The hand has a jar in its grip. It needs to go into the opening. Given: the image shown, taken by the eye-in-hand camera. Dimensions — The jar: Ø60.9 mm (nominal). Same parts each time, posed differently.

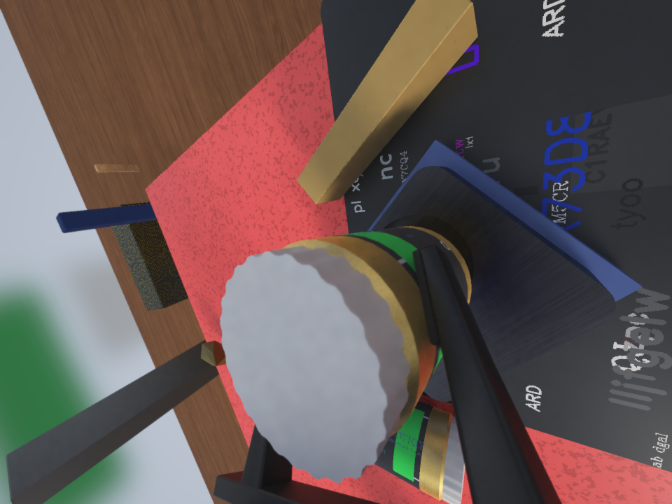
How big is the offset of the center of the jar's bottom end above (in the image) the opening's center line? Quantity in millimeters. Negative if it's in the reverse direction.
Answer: -2
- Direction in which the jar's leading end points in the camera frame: [0.59, -0.13, 0.80]

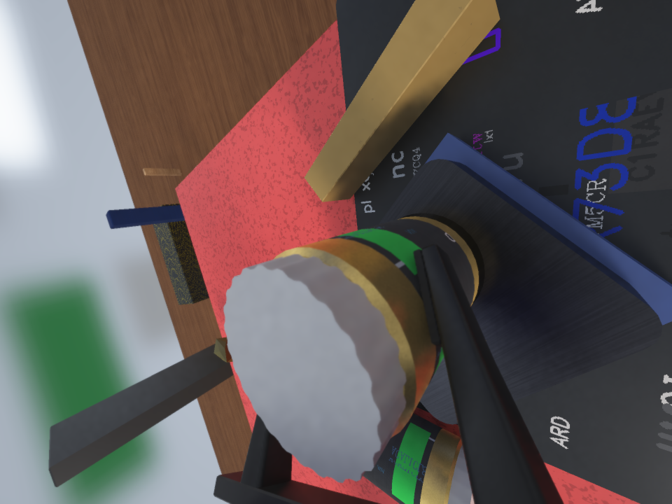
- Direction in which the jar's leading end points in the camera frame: [0.62, -0.22, 0.76]

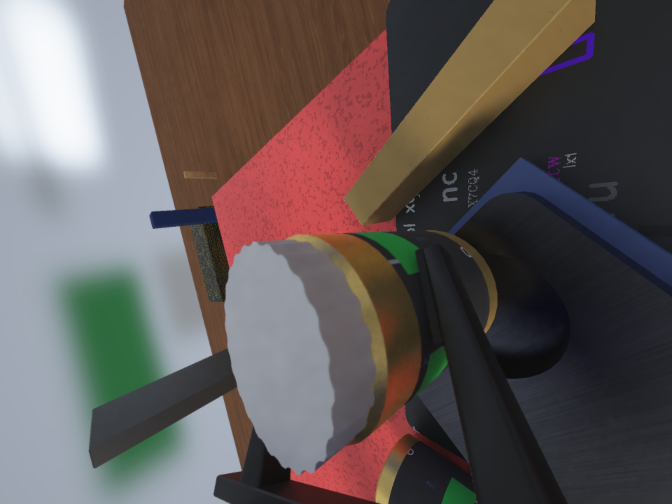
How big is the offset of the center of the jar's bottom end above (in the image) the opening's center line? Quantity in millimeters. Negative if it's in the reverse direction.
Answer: 9
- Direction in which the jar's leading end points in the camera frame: [0.74, -0.07, 0.67]

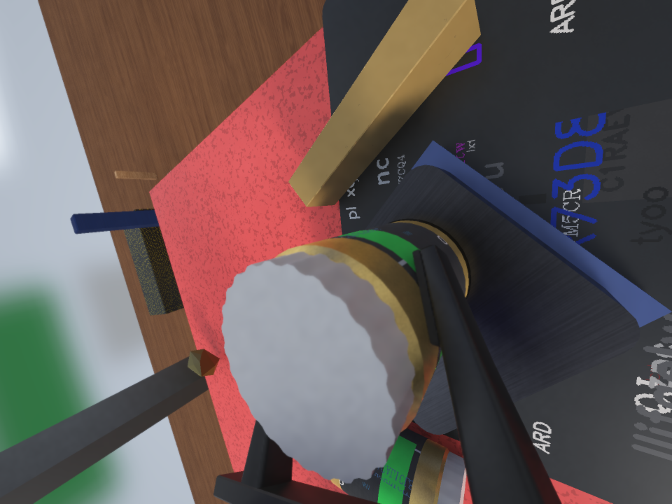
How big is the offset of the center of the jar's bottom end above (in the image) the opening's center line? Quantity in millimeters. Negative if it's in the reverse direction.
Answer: 0
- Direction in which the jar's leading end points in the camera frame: [0.56, -0.19, 0.81]
